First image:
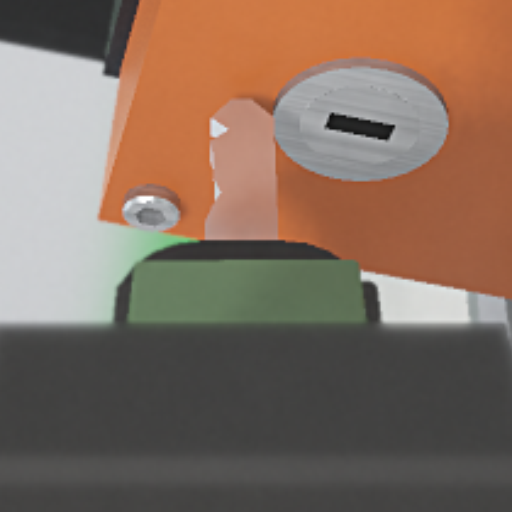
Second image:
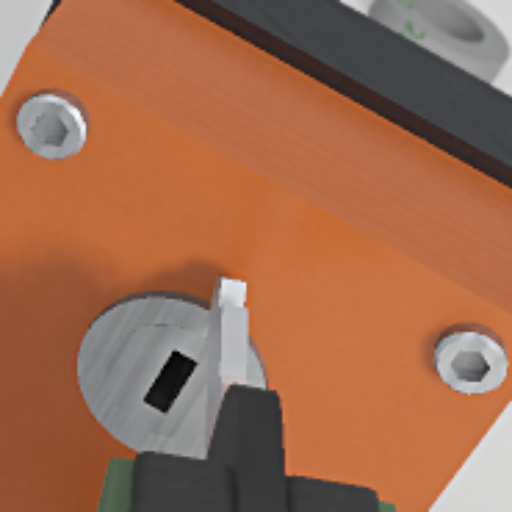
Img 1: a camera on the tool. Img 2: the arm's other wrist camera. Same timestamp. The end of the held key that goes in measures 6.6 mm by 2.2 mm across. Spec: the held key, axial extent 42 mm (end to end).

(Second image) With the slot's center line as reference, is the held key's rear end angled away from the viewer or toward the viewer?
away
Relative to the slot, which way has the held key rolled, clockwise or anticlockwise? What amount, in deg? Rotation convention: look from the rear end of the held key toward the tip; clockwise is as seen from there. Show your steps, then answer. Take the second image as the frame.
Across its tip, its midline runs from (215,284) to (239,288)
Matched to the slot, that would run from (216,281) to (238,290)
So it's rolled about 14° anticlockwise
Final answer: 14° anticlockwise
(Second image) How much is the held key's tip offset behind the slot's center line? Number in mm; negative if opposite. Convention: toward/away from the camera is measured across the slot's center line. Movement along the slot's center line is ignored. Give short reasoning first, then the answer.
The second image: tip at (227,286), slot at (170,381)
The first image: tip at (241,107), slot at (359,126)
Let g be the gap along the axis, d the offset away from the second image's camera, and s the offset to the right in the second image
s ≈ 1.9 mm
In the second image it looks -9.6 mm out along the axis: 0.62 g + 0.78 d - 0.01 s = -9.6
In the first image it looks -12.2 mm across the axis (right is positive): 0.99 d + 0.15 s = -12.2
Solving: g = 0.4 mm, d = -12.6 mm
Final answer: -12.6
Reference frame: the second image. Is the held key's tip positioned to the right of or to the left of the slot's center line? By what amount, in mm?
1.9 mm right
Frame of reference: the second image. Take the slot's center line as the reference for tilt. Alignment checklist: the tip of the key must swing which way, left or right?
right
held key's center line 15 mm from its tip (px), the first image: (241,211)
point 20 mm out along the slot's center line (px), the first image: (365,302)
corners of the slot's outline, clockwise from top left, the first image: (330,112), (396,125), (388,140), (323,127)
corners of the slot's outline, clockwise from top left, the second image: (174,348), (198,362), (166,414), (142,400)
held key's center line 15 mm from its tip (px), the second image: (228,403)
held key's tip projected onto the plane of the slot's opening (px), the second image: (228,283)
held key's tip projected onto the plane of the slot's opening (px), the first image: (241,104)
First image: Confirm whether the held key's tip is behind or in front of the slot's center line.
in front
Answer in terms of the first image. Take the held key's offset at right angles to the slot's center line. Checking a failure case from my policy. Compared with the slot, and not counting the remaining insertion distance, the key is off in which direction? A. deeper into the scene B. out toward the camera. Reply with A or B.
B
